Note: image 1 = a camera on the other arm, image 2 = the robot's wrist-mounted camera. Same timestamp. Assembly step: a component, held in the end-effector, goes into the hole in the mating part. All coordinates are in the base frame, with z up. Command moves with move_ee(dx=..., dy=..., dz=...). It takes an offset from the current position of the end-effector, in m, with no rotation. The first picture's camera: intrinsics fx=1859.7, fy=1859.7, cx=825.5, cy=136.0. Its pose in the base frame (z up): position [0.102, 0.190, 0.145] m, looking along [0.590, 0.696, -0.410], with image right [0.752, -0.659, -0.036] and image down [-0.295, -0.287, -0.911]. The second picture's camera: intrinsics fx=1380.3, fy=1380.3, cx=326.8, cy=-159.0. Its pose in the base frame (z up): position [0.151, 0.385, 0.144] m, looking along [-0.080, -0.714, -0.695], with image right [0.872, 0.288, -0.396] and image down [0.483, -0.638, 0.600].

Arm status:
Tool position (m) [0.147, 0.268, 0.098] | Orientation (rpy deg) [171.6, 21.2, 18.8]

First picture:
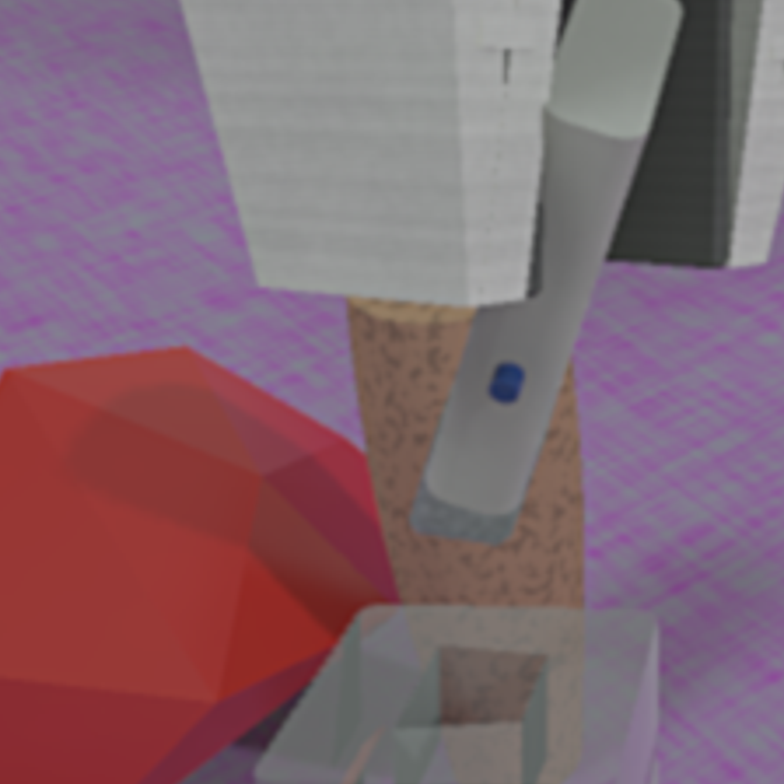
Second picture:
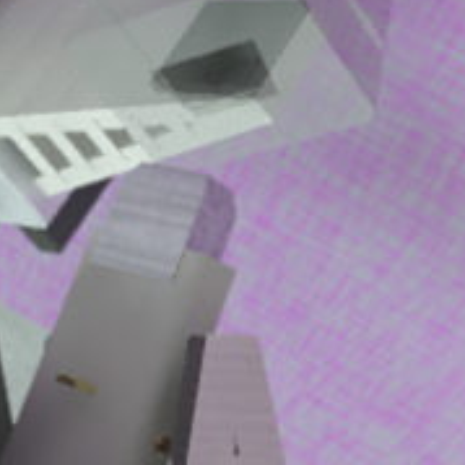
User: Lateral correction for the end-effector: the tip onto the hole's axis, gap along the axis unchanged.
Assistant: move_ee(dx=0.000, dy=0.000, dz=0.000)

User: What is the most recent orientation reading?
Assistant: [171.6, 21.2, 18.8]
